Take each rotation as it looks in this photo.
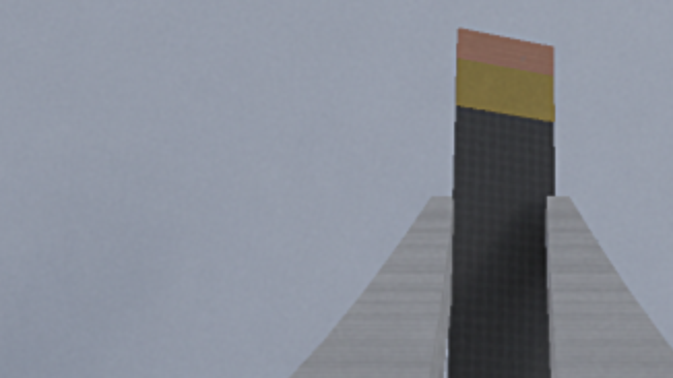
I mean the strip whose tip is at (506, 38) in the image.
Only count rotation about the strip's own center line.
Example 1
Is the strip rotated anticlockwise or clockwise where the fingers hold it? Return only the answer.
clockwise
